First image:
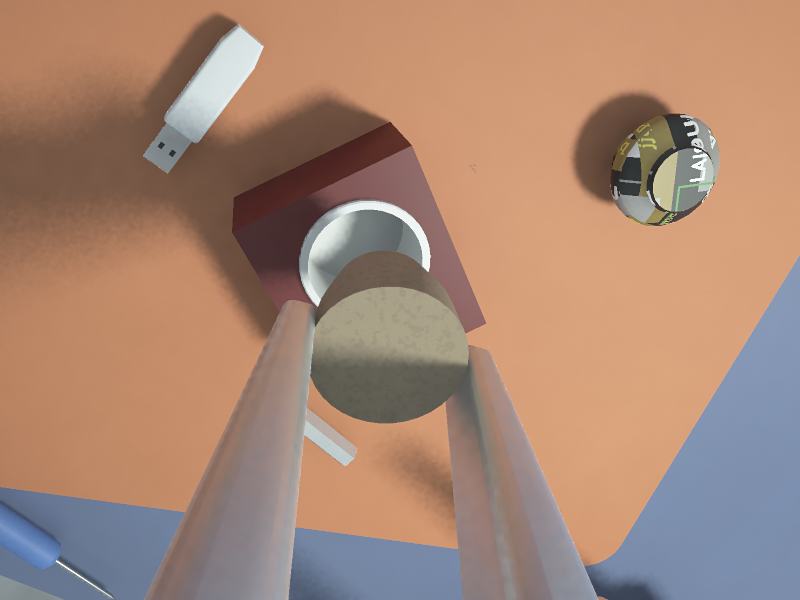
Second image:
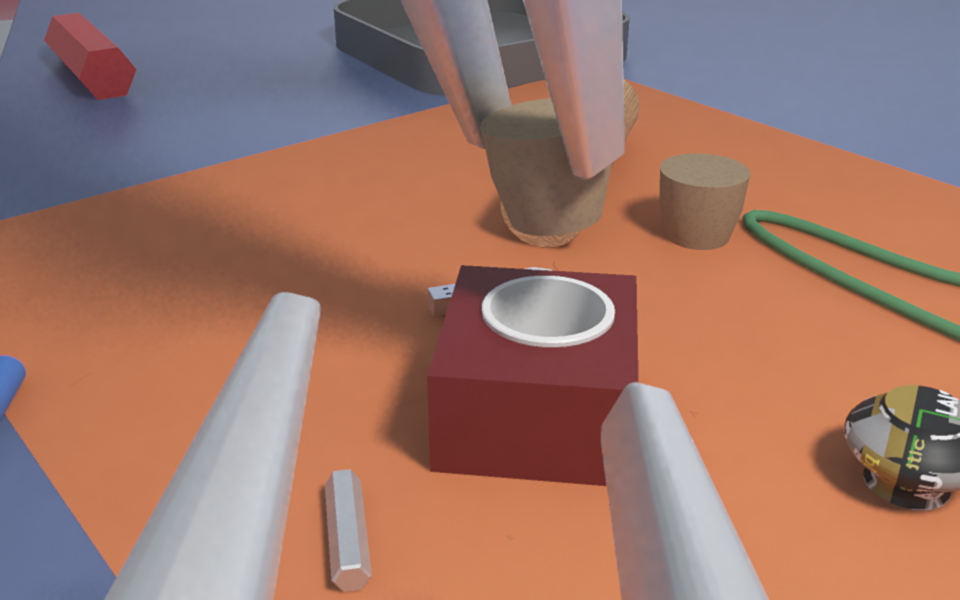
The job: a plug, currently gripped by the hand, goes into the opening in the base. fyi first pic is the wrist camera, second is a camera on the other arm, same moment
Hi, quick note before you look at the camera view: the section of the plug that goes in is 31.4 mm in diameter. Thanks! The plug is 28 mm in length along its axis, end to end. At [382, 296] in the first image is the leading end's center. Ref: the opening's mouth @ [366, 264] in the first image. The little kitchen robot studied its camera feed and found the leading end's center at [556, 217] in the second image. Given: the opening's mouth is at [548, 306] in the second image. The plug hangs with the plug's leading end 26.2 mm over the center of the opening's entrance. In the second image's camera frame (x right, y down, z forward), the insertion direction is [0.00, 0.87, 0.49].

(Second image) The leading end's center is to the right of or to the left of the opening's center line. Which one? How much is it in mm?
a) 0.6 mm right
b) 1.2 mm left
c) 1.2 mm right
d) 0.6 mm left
c

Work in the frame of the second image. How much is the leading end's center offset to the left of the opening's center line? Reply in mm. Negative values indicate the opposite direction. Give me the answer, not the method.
-1.2
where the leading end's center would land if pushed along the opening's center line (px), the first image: [366, 256]
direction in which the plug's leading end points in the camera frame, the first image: [-0.05, -0.46, 0.89]

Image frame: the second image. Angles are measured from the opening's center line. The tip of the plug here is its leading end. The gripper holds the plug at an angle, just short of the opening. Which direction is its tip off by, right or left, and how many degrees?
Right, 8 degrees

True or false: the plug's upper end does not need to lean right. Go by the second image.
false
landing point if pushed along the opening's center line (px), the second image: [552, 302]
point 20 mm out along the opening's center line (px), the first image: [378, 295]
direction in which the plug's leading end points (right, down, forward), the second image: [0.13, 0.88, 0.45]

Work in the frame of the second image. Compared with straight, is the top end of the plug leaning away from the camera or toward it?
Away

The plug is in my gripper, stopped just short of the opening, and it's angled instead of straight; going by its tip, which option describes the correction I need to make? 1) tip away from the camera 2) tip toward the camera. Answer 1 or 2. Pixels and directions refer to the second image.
1
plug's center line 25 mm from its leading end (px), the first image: [387, 352]

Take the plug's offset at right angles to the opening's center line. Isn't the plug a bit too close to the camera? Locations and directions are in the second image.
No

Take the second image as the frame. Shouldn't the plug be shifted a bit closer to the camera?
Yes
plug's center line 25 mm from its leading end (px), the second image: [546, 126]
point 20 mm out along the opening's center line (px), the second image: [550, 241]
